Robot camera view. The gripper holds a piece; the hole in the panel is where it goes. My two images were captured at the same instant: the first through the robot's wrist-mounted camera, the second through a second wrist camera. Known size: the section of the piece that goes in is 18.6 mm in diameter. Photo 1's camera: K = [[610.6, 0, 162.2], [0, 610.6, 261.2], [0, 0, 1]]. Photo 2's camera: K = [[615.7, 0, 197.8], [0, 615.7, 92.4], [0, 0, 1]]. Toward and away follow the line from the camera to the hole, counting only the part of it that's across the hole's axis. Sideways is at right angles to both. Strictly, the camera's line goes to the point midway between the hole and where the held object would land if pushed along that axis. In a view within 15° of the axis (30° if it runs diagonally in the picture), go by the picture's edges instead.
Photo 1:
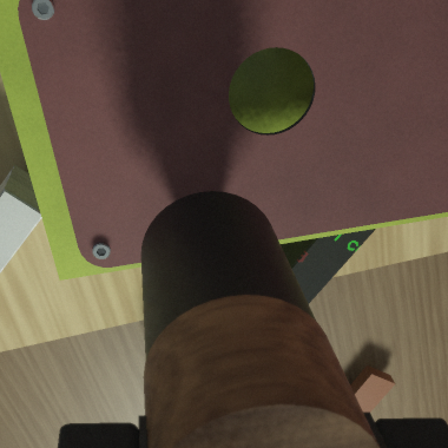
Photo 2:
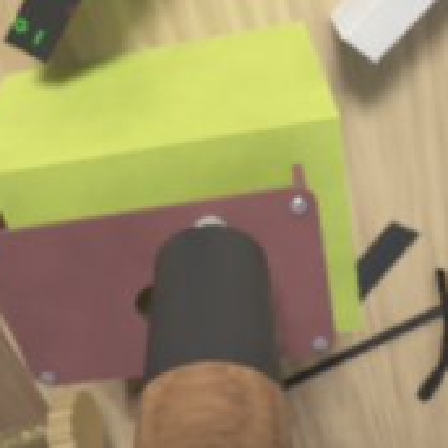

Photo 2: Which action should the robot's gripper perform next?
Move the piece 1.23 cm left and 3.15 cm away from the camera. Then push it straight in.
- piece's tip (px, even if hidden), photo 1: [200, 222]
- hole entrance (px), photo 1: [272, 92]
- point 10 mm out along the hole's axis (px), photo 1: [282, 105]
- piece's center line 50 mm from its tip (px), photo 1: [232, 351]
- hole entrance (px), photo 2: [166, 305]
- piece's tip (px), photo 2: [210, 228]
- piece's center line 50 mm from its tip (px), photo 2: [212, 386]
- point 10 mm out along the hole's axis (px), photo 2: [164, 331]
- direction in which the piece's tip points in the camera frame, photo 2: [0.01, -0.47, 0.88]
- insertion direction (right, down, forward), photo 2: [0.01, -0.47, 0.88]
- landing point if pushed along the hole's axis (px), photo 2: [210, 226]
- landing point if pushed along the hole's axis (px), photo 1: [200, 220]
